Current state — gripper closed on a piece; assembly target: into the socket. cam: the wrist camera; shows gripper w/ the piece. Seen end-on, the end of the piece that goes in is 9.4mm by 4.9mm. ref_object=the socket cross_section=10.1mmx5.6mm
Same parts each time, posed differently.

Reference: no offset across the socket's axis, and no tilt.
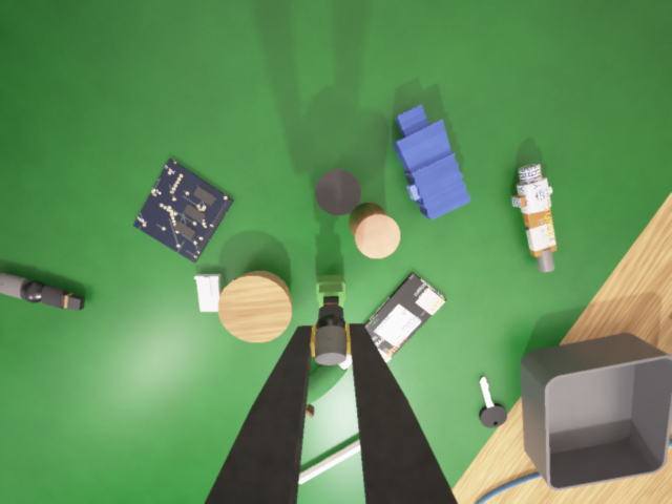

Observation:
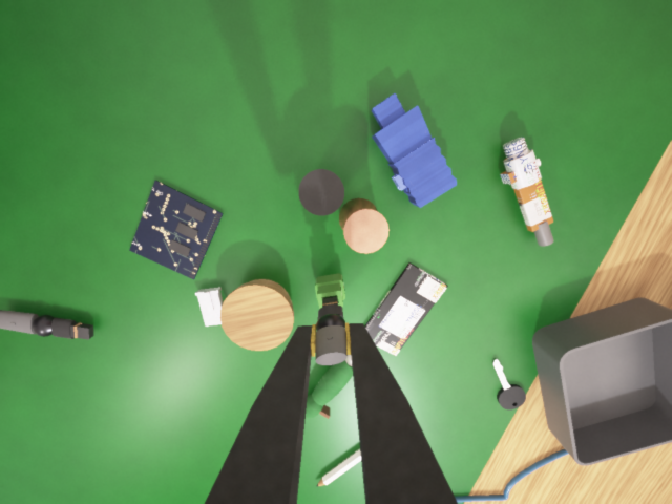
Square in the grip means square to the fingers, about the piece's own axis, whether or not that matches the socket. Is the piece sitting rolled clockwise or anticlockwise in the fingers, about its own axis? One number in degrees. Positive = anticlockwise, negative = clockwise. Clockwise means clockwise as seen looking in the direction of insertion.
7
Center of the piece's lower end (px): (330, 301)
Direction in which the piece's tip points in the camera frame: [-0.04, -0.28, 0.96]

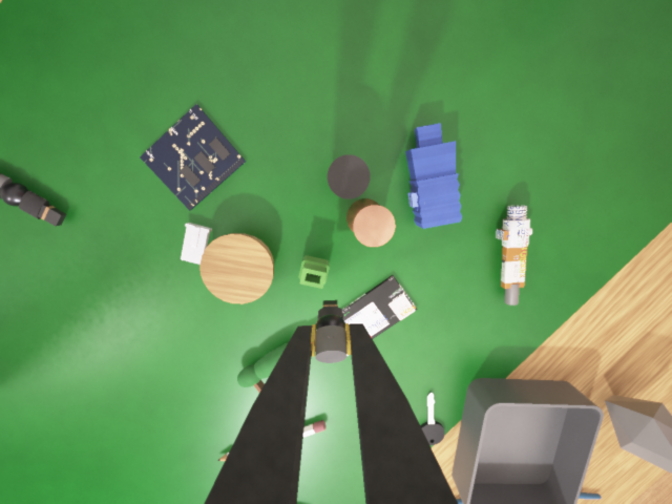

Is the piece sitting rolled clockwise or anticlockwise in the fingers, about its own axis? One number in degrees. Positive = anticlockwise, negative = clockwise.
0
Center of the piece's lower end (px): (330, 303)
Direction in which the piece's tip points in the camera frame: [-0.04, -0.23, 0.97]

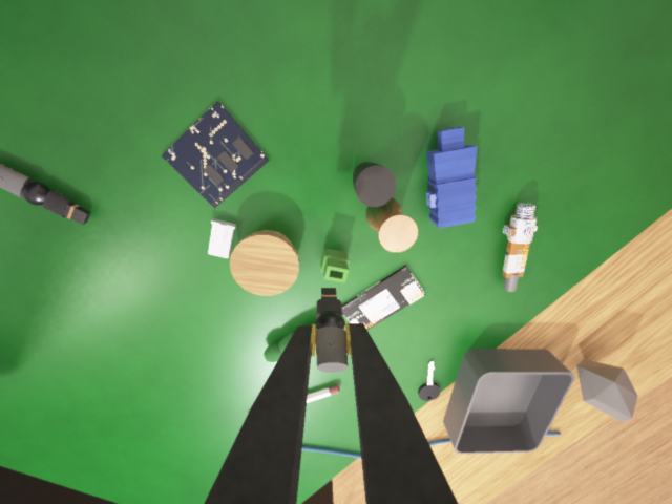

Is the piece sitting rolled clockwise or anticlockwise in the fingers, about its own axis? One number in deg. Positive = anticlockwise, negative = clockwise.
-5
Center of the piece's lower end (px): (328, 290)
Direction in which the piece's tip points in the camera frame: [-0.06, -0.47, 0.88]

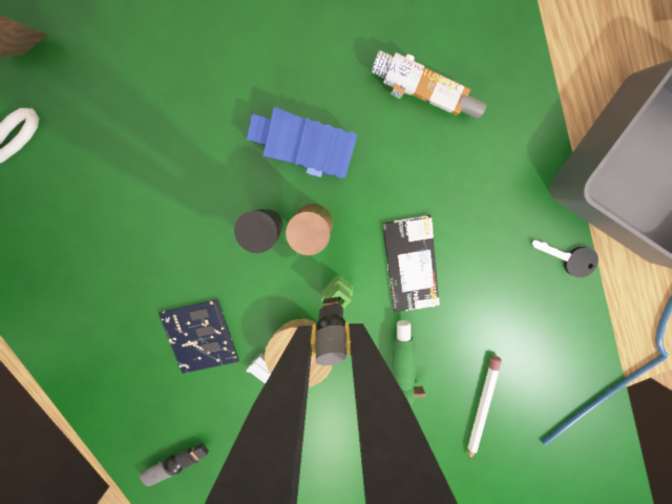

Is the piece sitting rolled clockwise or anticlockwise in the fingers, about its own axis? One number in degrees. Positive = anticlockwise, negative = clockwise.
9
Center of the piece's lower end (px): (331, 301)
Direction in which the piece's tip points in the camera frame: [-0.03, -0.28, 0.96]

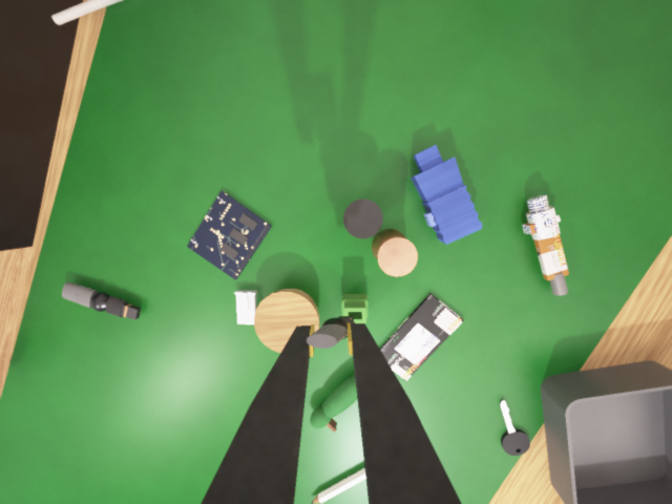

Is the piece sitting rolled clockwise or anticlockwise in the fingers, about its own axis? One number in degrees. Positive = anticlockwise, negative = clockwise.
-2
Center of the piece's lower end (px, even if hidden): (346, 319)
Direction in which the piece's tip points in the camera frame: [0.21, 0.05, 0.98]

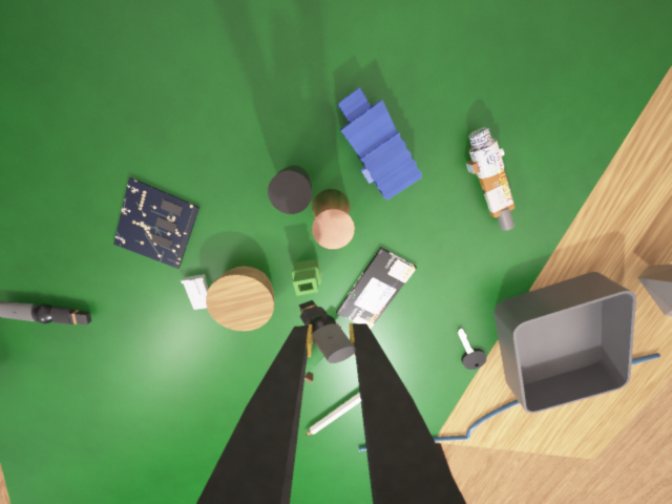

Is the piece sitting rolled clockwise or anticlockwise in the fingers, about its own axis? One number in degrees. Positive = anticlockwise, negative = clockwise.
11
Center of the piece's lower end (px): (306, 305)
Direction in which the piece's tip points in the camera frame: [-0.36, -0.22, 0.91]

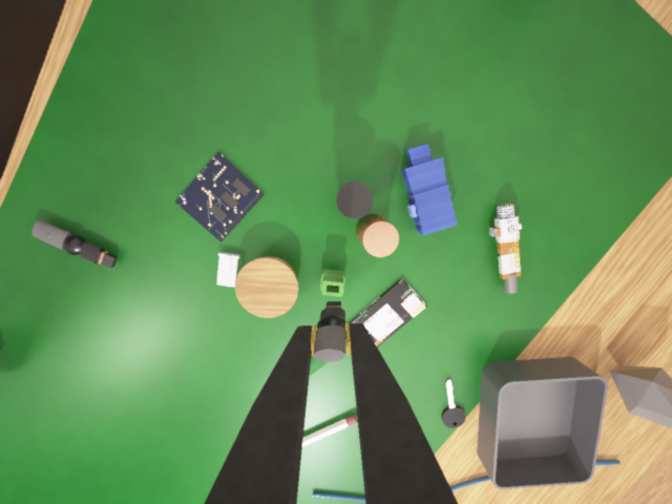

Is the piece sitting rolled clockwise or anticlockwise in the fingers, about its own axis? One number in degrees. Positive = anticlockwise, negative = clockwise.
0
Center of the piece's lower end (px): (333, 304)
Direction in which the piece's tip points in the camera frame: [0.02, -0.21, 0.98]
